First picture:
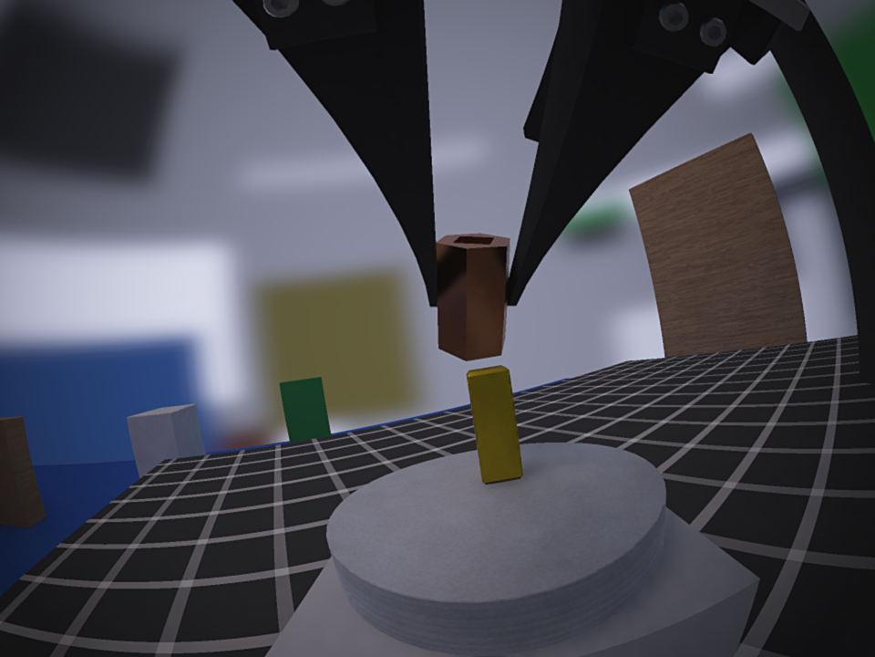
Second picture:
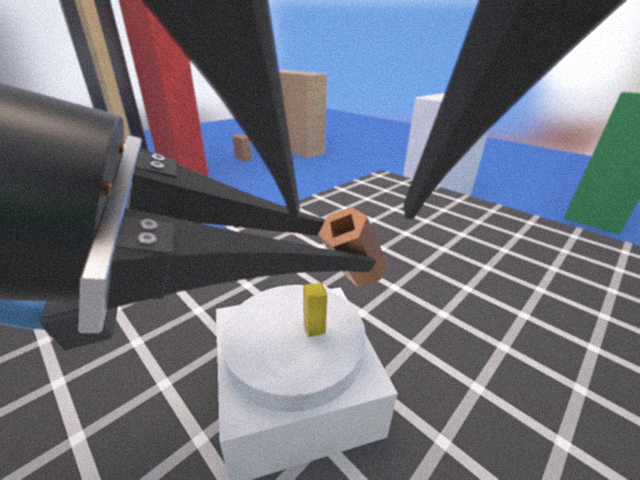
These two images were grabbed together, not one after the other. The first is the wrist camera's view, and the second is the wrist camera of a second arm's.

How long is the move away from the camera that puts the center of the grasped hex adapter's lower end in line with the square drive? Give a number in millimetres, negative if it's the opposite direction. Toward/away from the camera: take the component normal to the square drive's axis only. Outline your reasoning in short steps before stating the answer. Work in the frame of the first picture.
The first picture: lower end at (472, 344), square drive at (486, 368)
The second picture: lower end at (365, 268), square drive at (315, 288)
Let g be the gap along the axis, d the offset away from the first picture's camera, and s the offset to the right in the first picture
s ≈ -3.3 mm
In the first picture it looks 10.5 mm out along the axis: 1.0 g + 0.07 d = 10.5
In the second picture it looks 31.7 mm across the axis (right is positive): 0.97 d + 0.23 s = 31.7
Solving: g = 8.2 mm, d = 33.5 mm
Answer: -33.5
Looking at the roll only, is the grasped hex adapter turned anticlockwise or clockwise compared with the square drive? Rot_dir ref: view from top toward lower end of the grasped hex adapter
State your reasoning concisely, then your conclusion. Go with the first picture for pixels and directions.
Across its lower end, its midline runs from (442, 341) to (503, 347)
Matched to the square drive, that would run from (441, 344) to (503, 343)
So it's rolled about 14° clockwise
Answer: clockwise
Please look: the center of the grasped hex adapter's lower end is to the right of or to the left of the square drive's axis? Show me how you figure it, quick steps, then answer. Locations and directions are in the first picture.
Lower end at (472, 344), square drive at (486, 368)
Gap along the axis ≈ 8.3 mm
Pushed straight on, it lands at (475, 364)
Its miss has a component of 9.3 px to the left
Scale that way ≈ 2.83 px/mm
Offset = 9.3 / 2.83 = 3.3 mm
Answer: left
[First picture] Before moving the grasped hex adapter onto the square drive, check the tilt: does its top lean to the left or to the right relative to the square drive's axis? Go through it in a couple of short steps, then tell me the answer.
Lower end at (472, 344)
30 mm back along its center line: (474, 271)
If it were straight, that would be at (460, 271)
The difference has a component of 12.8 px to the right
At about 2.58 px/mm, that's 12.8 / 2.58 = 5.0 mm
Its top leans asin(5.0 / 30) = 10° that way, so its lower end points to the left
Answer: right
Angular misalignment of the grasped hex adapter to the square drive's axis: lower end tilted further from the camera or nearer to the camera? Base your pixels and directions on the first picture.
further
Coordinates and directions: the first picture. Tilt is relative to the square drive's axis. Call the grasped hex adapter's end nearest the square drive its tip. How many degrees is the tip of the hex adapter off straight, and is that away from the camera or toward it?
29°, away from the camera
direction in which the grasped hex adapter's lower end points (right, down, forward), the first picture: [0.02, 0.90, 0.43]
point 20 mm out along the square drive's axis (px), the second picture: (315, 262)
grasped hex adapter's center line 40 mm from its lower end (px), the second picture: (343, 227)
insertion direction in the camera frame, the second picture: [-0.02, 0.86, 0.51]
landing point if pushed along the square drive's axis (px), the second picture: (364, 278)
